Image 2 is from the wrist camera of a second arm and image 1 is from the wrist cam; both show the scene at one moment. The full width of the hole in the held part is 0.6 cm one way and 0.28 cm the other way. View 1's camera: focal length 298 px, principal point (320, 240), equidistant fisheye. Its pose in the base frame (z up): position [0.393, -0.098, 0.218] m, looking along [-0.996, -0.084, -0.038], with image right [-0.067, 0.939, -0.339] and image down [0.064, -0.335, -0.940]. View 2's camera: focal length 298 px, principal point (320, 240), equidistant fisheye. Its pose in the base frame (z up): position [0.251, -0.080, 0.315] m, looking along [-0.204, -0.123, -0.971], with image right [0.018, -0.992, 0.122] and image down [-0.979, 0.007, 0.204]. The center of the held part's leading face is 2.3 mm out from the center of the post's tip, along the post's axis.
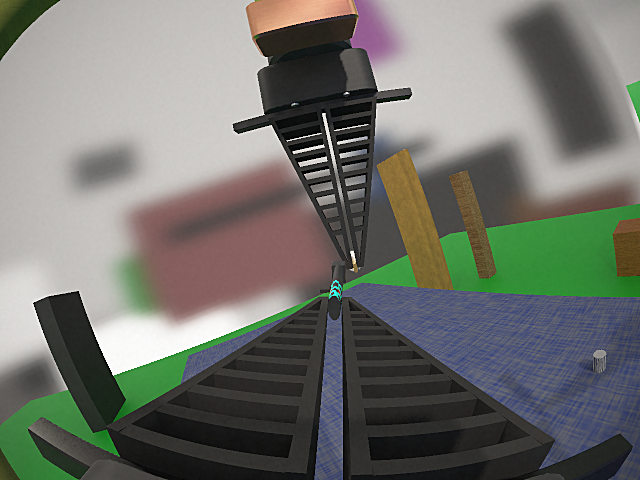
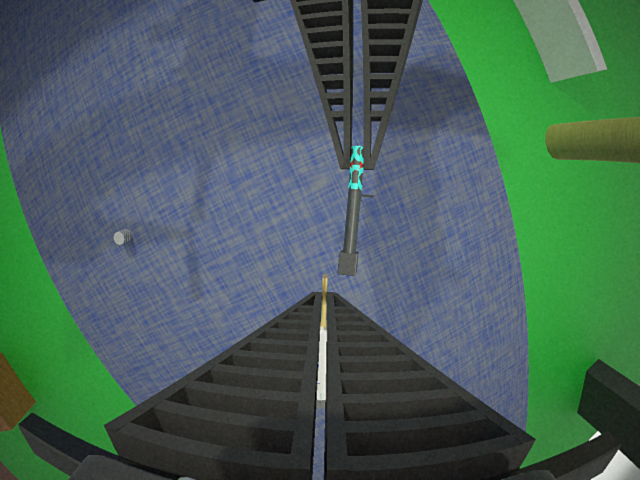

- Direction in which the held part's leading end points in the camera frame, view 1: [0.10, -0.21, 0.97]
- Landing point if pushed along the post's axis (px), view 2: (347, 277)
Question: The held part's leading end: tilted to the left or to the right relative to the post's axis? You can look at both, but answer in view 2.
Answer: Left
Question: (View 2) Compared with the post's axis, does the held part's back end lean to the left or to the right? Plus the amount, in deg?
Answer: Right, 3°
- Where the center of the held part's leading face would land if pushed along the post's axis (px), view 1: (339, 268)
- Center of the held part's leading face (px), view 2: (347, 273)
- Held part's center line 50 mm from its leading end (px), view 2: (357, 163)
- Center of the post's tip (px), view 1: (355, 268)
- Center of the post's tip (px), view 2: (325, 276)
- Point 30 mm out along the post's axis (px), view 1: (357, 275)
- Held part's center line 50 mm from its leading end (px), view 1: (335, 301)
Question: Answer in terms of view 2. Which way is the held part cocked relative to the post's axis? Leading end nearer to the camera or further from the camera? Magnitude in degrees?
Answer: Nearer, 10°
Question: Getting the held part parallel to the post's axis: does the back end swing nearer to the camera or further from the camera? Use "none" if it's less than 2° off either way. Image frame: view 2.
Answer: Nearer
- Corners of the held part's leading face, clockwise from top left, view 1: (332, 260), (345, 260), (346, 277), (333, 277)
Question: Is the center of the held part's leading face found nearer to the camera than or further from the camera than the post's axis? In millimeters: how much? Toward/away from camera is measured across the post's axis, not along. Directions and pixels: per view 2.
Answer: Nearer, 1 mm
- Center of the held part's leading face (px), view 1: (339, 269)
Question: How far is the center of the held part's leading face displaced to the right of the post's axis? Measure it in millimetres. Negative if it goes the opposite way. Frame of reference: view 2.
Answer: +10
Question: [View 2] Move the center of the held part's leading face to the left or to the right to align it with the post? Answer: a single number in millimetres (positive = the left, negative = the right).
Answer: +10
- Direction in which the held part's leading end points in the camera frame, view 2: [-0.09, 0.99, 0.07]
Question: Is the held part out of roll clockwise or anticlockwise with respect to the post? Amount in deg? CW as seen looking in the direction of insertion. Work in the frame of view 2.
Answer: Clockwise, 9°
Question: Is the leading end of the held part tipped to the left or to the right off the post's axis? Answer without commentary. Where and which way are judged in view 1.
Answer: Right
